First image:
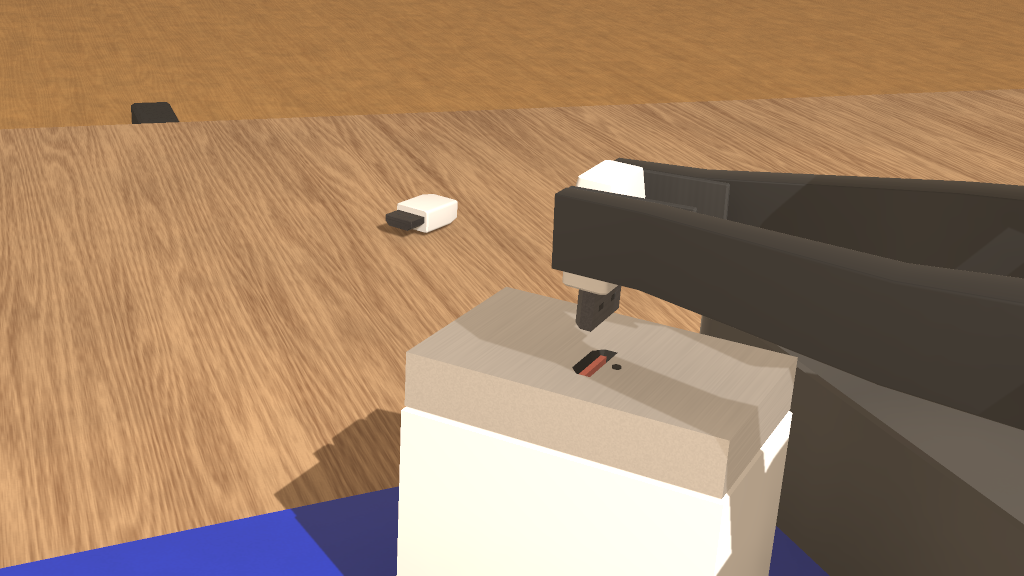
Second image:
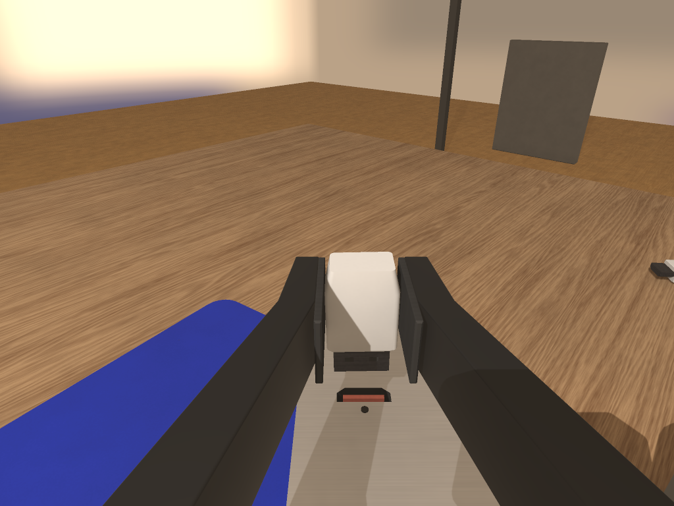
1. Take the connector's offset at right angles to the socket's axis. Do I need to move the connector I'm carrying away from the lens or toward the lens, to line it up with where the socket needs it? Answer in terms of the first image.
I need to move it away from the lens.

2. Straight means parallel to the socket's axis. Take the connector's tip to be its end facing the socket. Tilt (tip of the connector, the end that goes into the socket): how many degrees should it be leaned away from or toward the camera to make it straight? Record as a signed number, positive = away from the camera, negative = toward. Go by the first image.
-2°
